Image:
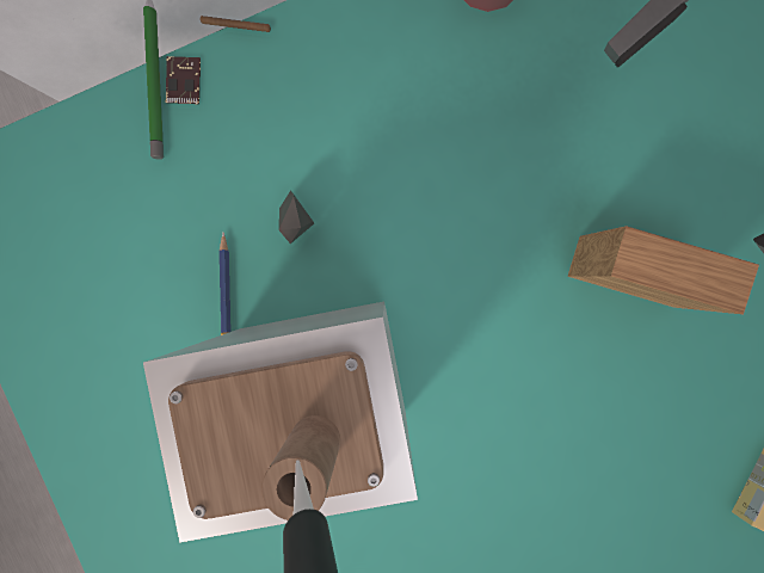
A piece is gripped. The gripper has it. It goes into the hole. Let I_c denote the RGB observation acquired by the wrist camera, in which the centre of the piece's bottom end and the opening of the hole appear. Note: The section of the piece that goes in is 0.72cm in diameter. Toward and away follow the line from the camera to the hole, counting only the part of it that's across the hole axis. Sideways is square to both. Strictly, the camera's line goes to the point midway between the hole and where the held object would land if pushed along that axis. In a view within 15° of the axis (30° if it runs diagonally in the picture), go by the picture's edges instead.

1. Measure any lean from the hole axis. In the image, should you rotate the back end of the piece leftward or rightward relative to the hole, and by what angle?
Leftward, 16°
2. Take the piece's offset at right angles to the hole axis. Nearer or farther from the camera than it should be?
nearer
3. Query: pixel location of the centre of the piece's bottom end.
[297, 461]
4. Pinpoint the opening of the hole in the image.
[293, 489]
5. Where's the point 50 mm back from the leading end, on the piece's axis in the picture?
[309, 560]
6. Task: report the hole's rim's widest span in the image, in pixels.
35 px
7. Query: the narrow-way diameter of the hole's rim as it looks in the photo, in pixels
34 px
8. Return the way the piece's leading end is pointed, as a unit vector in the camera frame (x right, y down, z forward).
[-0.28, -0.03, 0.96]
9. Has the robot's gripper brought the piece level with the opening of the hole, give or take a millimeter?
yes
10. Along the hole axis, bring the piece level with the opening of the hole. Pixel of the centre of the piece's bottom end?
[297, 461]
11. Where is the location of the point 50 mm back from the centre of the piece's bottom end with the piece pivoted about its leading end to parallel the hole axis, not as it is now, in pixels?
[247, 564]
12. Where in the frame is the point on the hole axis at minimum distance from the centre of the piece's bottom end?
[293, 490]
